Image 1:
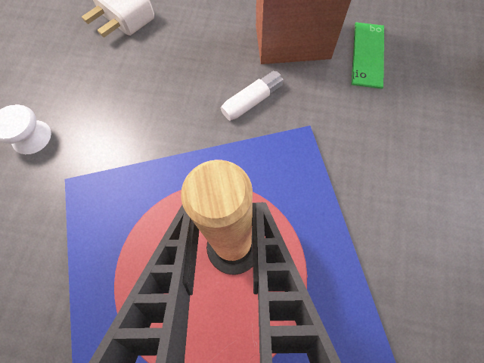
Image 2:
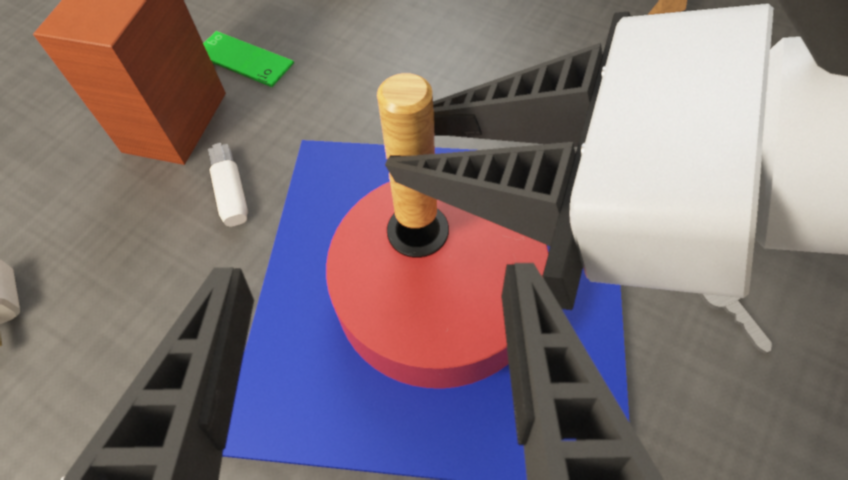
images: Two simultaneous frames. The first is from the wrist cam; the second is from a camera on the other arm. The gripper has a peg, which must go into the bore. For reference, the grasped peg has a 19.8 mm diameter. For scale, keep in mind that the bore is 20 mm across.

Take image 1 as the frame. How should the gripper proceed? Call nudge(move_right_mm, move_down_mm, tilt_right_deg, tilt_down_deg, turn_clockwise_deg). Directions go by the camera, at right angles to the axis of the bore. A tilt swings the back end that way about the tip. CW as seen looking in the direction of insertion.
nudge(0.0, -0.1, 0, 0, 0)
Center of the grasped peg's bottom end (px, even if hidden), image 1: [232, 241]
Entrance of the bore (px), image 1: [233, 246]
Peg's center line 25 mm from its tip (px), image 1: [229, 231]
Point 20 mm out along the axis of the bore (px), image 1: [231, 239]
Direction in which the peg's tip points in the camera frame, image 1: [0.00, 0.34, 0.94]
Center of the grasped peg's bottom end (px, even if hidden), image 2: [416, 212]
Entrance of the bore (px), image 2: [417, 228]
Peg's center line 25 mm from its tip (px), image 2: [413, 179]
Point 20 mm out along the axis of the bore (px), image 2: [415, 205]
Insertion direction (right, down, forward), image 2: [0.04, 0.51, 0.86]
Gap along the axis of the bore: 14.4 mm
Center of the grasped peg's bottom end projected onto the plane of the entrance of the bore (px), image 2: [417, 228]
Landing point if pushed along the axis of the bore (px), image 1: [233, 246]
